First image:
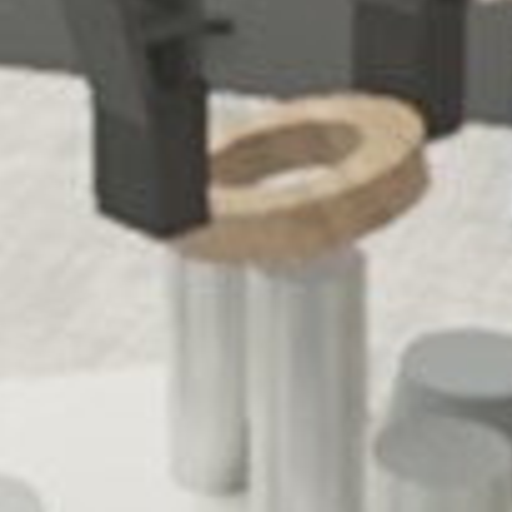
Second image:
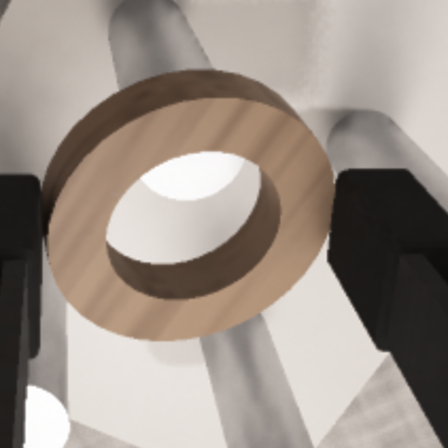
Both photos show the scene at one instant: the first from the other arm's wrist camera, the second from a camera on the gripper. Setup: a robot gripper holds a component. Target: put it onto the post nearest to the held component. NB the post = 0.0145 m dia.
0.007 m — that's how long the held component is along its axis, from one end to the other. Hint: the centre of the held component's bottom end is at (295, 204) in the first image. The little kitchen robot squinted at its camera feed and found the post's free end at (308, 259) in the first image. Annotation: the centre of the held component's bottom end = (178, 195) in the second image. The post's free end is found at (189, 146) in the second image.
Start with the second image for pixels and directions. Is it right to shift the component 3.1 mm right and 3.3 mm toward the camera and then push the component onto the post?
Not yet. Tilt the component's back end 5 degrees left and 12 degrees toward the camera, pivoting on its leading end. Then make that move, and push it straight on.
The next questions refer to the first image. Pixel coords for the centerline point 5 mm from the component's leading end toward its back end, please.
(286, 167)
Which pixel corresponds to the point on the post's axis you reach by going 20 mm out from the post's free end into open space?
(308, 104)
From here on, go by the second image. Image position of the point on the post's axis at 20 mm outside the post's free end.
(215, 219)
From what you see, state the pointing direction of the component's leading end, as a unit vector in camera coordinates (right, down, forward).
[-0.19, -0.53, 0.82]
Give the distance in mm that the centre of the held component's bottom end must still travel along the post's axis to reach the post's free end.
5.3 mm
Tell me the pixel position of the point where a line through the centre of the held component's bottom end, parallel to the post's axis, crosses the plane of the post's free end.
(173, 177)
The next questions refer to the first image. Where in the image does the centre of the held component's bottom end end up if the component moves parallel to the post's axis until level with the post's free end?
(295, 244)
